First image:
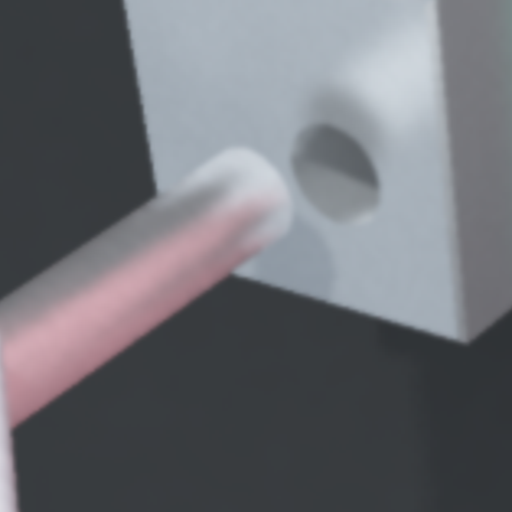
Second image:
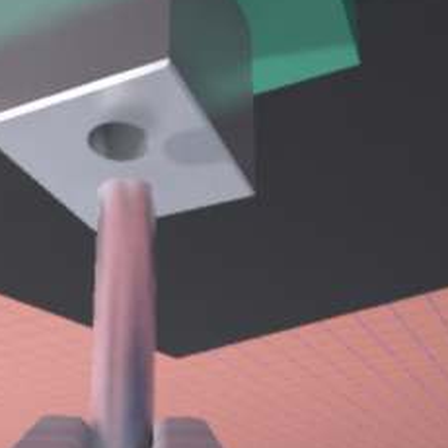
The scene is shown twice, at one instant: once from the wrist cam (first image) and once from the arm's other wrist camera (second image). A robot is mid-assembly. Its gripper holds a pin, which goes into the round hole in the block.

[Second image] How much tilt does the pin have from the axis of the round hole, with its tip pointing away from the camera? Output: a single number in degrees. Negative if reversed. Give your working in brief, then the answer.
If it were straight, the pin would be seen about 58° from end-on
It's seen about 59° from end-on
Its rear end leans 59 - 58 = 1° away from the camera, so its tip points toward the camera
So: -1
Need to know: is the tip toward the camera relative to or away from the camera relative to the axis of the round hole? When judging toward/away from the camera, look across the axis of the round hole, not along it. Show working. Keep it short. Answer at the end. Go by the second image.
The second image: tip at [127, 193], round hole at [119, 142]
The first image: tip at [252, 194], round hole at [334, 175]
Let g be the gap along the axis, d the offset away from the second image's camera, and s the offset to the right in the second image
s ≈ 1.4 mm
In the second image it looks 6.5 mm out along the axis: 0.81 g + 0.58 d - 0.01 s = 6.5
In the first image it looks -2.4 mm across the axis (down is positive): -0.93 d + 0.37 s = -2.4
Solving: g = 5.8 mm, d = 3.1 mm
So: away
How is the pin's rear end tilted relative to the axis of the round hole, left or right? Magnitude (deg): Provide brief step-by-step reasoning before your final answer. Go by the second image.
Tip at [127, 193]
30 mm back along its center line: [122, 406]
If it were straight, that would be at [118, 405]
The difference has a component of 4.0 px right
At about 8.07 px/mm, that's 4.0 / 8.07 = 0.5 mm
Its rear end leans asin(0.5 / 30) = 1° that way, so its tip points left
So: right, 1°
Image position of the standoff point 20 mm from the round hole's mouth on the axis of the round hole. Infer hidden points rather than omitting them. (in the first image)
[164, 295]
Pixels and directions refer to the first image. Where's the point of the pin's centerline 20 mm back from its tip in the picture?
[72, 318]
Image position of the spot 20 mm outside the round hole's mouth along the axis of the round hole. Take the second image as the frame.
[113, 277]
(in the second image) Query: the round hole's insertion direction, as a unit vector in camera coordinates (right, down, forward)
[0.01, -0.96, 0.30]
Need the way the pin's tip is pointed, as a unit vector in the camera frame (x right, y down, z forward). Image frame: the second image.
[0.00, -0.96, 0.28]
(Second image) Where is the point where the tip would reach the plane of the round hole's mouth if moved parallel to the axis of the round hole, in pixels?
[128, 156]
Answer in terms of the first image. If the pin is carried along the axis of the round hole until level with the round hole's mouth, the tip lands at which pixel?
[299, 161]
